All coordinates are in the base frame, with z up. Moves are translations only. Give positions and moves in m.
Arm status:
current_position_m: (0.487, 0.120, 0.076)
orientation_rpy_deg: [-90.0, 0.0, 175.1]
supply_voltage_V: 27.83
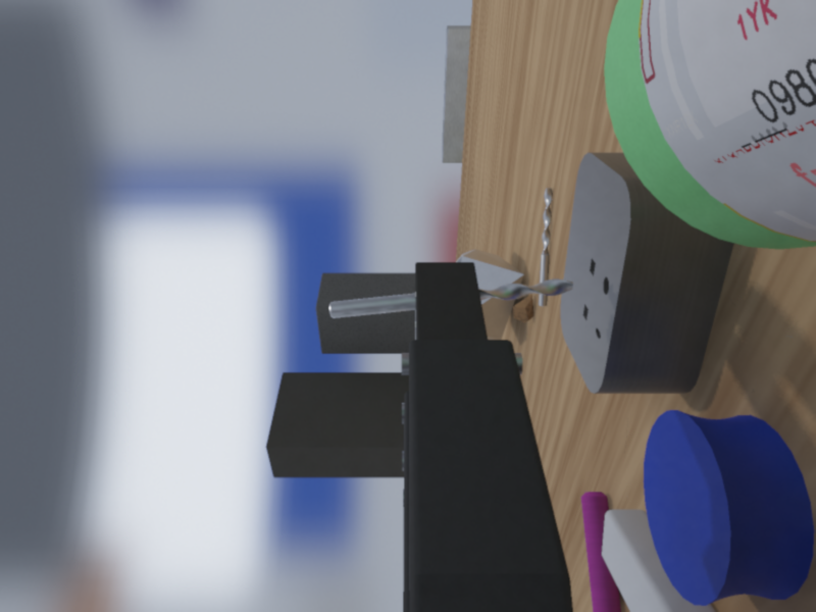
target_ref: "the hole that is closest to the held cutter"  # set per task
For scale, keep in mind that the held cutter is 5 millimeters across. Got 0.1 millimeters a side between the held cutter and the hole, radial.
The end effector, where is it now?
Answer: (0.487, 0.120, 0.076)
